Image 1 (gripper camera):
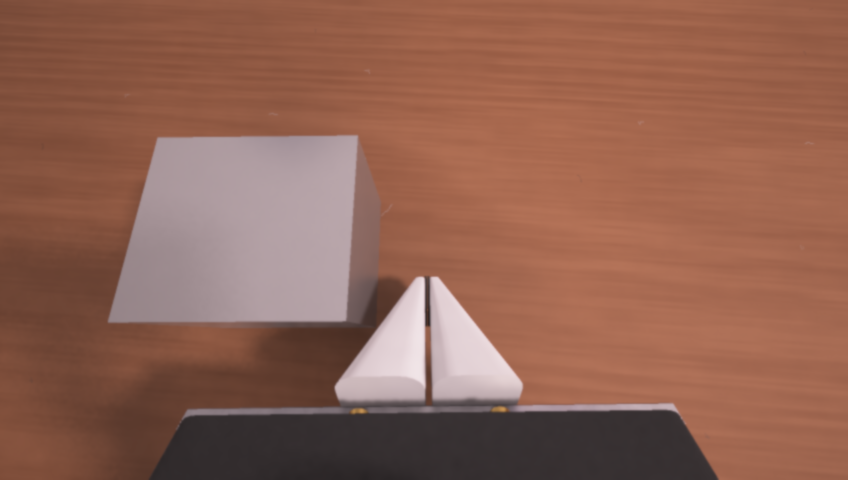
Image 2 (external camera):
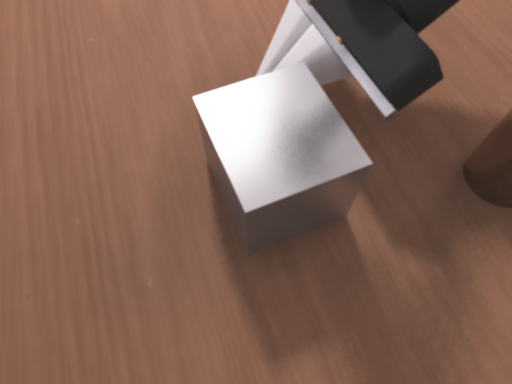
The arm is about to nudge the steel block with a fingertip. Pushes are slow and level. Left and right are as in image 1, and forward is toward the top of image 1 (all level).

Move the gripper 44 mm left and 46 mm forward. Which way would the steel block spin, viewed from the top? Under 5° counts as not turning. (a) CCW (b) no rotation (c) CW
a
